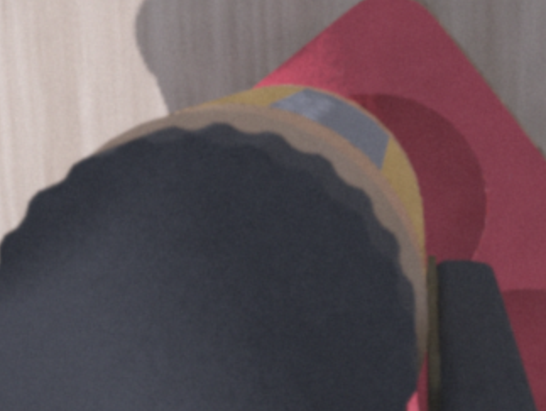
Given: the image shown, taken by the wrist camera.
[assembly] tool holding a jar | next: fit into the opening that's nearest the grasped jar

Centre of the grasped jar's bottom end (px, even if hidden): (288, 218)
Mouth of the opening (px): (373, 207)
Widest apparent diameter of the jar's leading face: 241 px
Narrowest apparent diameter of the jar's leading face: 235 px
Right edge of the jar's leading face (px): (409, 217)
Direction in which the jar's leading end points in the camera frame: [0.00, -0.29, 0.96]
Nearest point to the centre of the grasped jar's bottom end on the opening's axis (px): (365, 242)
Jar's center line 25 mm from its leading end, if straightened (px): (265, 251)
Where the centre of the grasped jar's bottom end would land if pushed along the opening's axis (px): (309, 187)
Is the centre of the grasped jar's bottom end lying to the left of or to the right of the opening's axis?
Left
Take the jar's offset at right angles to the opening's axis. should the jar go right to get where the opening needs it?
yes
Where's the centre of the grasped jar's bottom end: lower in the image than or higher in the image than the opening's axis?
Higher
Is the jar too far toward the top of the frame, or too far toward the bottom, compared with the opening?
Too far toward the top
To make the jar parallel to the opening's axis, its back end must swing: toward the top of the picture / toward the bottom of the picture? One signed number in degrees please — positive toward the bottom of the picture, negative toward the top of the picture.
0.0
